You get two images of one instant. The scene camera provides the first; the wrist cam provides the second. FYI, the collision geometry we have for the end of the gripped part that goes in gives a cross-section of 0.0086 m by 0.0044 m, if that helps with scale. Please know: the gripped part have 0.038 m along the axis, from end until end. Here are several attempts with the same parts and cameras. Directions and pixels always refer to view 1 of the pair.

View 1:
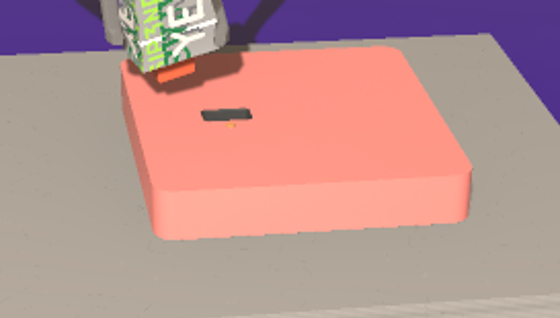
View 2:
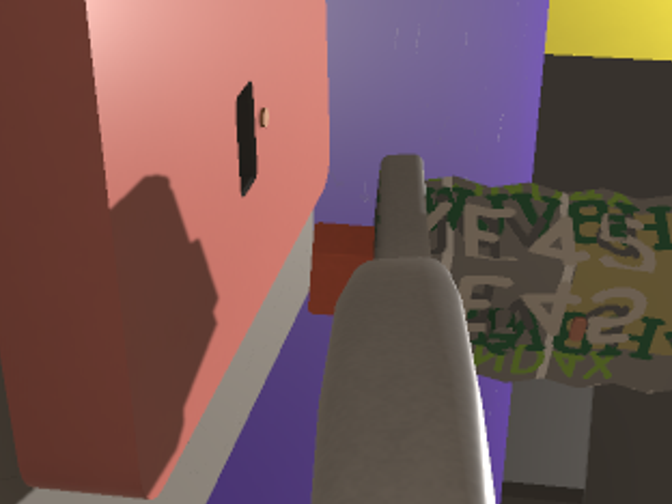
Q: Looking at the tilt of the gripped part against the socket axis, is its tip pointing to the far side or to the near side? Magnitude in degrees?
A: far side, 11°
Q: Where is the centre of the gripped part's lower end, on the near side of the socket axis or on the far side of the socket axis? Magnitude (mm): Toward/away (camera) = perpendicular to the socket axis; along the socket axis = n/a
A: far side, 4.6 mm
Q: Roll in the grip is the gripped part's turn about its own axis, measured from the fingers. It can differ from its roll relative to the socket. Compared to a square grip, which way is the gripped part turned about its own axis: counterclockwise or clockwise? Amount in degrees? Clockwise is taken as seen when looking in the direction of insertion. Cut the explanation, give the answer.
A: counterclockwise, 19°
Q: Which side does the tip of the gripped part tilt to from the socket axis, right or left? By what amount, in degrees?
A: right, 4°
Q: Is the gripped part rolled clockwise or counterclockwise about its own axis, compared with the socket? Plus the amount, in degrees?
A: counterclockwise, 18°
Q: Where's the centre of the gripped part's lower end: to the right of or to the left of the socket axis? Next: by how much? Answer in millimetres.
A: left, 11.1 mm
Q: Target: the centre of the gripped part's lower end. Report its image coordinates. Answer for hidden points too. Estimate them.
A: (173, 72)
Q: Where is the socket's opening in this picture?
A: (226, 114)
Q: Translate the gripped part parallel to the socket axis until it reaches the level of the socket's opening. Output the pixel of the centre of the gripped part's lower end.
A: (173, 106)
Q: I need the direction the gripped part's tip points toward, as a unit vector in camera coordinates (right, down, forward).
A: [0.05, 0.69, 0.72]

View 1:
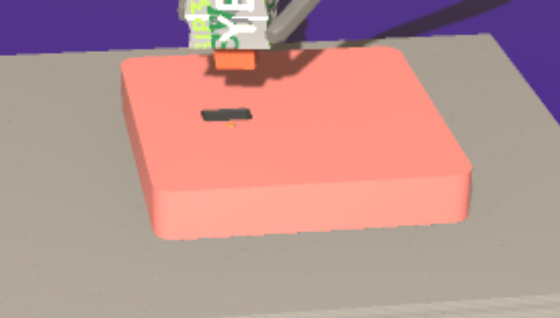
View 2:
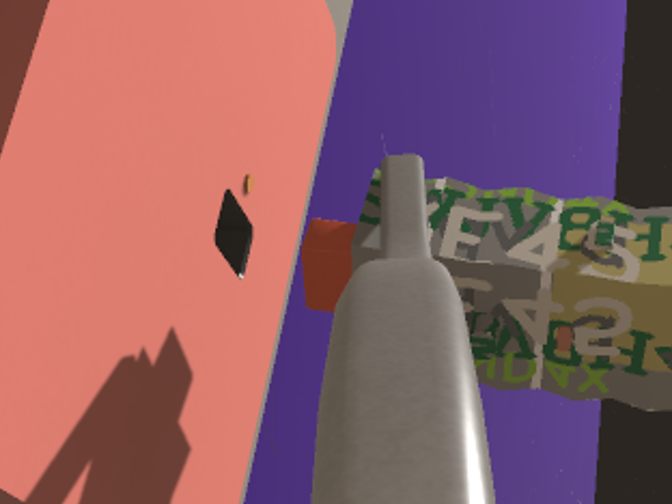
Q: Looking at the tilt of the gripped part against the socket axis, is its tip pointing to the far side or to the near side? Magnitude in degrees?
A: far side, 1°
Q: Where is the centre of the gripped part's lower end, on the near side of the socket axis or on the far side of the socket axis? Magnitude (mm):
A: far side, 4.0 mm
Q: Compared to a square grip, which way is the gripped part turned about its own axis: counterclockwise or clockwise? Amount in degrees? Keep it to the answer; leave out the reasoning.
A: counterclockwise, 17°
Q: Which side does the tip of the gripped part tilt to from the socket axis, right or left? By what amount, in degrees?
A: right, 5°
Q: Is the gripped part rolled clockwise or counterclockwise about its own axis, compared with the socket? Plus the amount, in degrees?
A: clockwise, 22°
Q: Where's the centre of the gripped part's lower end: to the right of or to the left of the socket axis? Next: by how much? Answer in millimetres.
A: right, 2.3 mm
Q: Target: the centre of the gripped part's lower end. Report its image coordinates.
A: (237, 65)
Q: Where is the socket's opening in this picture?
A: (226, 114)
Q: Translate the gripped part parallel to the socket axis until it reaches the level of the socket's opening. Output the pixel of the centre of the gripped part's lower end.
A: (237, 107)
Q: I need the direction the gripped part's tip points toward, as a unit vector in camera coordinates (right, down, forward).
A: [0.07, 0.81, 0.58]

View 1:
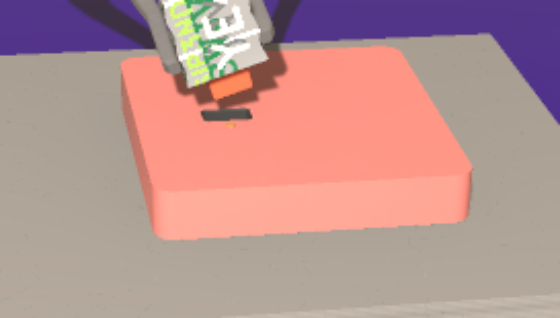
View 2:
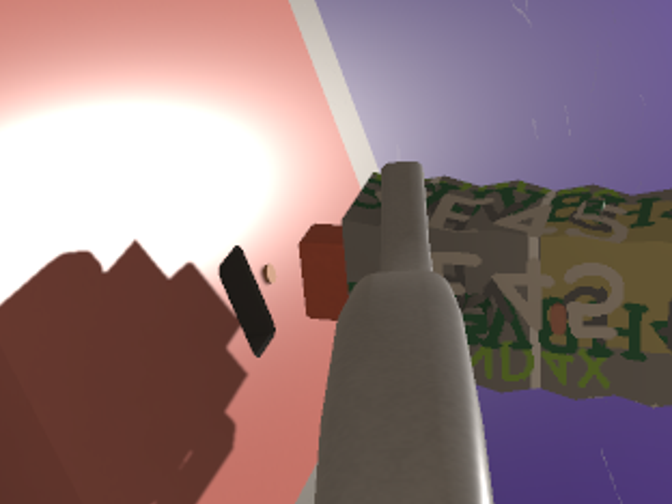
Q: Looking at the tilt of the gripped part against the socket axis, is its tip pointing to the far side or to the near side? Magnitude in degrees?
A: far side, 2°
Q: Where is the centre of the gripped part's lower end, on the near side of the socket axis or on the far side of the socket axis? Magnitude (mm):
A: near side, 2.2 mm
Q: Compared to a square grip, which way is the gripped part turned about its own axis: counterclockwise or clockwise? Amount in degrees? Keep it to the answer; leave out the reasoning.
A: counterclockwise, 2°
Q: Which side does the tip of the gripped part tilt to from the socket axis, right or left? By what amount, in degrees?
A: right, 17°
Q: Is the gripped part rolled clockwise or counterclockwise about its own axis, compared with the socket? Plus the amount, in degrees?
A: counterclockwise, 2°
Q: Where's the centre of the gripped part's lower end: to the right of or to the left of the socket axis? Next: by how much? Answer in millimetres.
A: right, 1.2 mm
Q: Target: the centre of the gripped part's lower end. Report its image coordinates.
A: (232, 89)
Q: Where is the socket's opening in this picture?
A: (226, 114)
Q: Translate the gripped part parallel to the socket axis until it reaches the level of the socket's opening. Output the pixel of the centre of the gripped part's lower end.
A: (232, 118)
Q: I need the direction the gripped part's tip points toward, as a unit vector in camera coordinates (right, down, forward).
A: [0.27, 0.77, 0.58]
